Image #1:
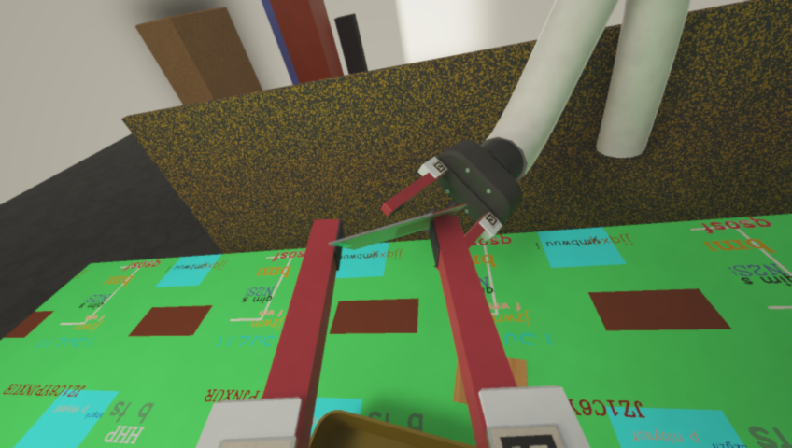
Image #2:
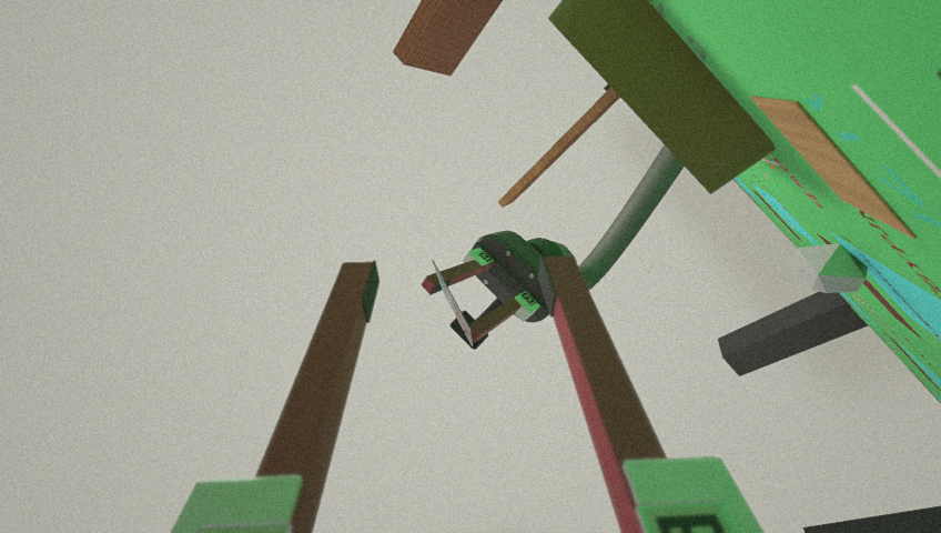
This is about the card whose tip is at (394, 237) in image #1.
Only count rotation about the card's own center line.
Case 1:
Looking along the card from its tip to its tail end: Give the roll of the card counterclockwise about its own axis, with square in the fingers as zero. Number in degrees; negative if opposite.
-14.6
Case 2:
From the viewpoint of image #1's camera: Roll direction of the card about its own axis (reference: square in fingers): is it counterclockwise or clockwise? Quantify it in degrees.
14.6 degrees counterclockwise
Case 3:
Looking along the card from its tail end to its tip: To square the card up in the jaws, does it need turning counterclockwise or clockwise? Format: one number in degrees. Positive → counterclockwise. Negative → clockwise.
-14.6
